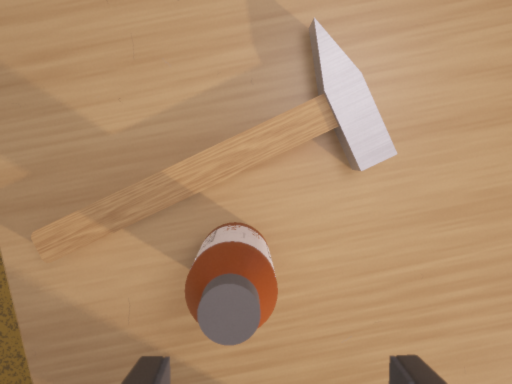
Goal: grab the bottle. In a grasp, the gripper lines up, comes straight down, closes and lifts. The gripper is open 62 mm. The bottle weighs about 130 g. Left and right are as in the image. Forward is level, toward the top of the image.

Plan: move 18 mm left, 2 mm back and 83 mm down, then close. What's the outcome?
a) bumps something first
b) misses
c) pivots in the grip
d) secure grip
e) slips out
d

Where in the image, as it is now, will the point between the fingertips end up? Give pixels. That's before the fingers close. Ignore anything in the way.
(228, 300)

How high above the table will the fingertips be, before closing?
112 mm
